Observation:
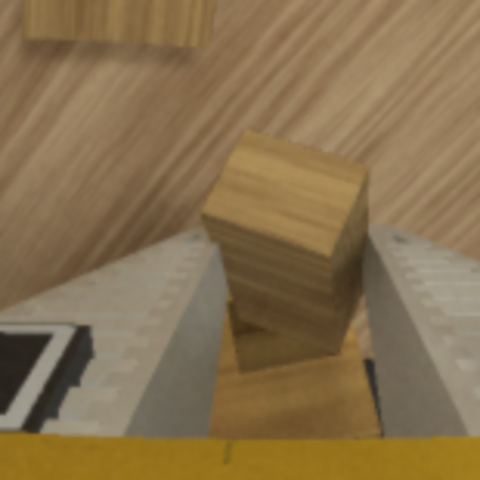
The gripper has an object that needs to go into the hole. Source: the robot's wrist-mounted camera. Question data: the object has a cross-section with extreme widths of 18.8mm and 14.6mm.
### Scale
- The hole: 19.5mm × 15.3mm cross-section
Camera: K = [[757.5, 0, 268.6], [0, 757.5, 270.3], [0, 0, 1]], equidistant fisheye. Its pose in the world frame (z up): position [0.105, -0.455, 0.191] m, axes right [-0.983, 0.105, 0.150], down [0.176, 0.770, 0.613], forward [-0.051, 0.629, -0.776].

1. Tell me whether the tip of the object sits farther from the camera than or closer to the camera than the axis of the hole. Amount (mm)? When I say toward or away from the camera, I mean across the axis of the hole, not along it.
Farther, 1.0 mm

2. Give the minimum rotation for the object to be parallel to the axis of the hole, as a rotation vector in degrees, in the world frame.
[1, -2, -4]

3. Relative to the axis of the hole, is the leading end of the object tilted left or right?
Right

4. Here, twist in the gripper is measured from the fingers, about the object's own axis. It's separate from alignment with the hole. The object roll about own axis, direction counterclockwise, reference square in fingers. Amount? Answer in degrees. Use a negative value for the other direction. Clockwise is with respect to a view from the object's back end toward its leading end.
-23

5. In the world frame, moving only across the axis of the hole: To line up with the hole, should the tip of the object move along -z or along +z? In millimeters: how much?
+z, 0.2 mm

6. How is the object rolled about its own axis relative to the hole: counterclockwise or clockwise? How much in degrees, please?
Clockwise, 35°

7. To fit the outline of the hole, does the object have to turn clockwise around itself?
No

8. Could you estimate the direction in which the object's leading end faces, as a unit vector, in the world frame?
[-0.07, 0.90, -0.42]

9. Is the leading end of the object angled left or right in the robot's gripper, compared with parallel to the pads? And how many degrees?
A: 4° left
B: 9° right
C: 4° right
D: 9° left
C

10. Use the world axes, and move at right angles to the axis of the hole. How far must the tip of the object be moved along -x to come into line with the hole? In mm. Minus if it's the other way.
-4.1

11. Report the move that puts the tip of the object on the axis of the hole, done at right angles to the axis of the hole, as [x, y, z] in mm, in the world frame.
[4.1, 0.1, 0.2]

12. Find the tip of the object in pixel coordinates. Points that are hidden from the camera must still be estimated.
x=304, y=303

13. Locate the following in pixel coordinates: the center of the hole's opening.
x=283, y=327

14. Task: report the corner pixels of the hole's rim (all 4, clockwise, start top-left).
x=226, y=301, x=323, y=282, x=341, y=353, x=240, y=374

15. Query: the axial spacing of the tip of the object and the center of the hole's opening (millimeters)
9.2 mm

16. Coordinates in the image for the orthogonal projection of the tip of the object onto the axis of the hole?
x=282, y=308

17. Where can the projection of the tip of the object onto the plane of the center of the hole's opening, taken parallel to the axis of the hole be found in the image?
x=303, y=322
